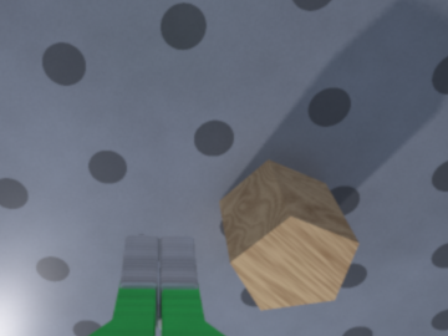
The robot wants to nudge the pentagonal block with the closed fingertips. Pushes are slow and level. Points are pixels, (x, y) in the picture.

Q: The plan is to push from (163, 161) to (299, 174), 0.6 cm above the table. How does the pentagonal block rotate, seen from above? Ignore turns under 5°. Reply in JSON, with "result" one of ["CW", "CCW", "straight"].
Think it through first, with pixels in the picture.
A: In the picture, it goes mostly right.
The center of mass is at (282, 234). Projected to the push's height, it's at (276, 215).
The push's line passes above the center of mass.
Pushing right, above the center of mass, turns it clockwise.
Answer: {"result": "CW"}
